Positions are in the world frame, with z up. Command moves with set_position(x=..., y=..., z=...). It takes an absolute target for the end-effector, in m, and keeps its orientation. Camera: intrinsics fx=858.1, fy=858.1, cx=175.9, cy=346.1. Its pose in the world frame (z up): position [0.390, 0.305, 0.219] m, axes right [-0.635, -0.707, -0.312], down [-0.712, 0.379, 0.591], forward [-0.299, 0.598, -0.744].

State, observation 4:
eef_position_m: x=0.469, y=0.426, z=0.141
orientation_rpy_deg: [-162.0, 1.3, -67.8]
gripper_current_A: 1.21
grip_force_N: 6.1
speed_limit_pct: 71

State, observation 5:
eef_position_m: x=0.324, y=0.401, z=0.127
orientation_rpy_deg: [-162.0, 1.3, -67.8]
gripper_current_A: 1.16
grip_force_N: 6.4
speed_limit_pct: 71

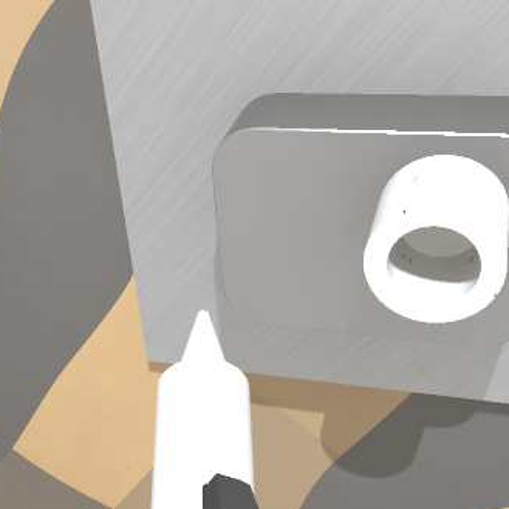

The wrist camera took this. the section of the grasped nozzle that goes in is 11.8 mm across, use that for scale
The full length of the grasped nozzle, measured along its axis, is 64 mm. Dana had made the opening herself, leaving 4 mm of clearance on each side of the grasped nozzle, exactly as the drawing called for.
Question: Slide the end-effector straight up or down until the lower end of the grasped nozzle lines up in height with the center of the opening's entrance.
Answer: set_position(x=0.324, y=0.401, z=0.101)

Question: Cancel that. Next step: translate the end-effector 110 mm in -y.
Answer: set_position(x=0.324, y=0.291, z=0.127)

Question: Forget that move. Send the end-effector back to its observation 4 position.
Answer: set_position(x=0.469, y=0.426, z=0.141)
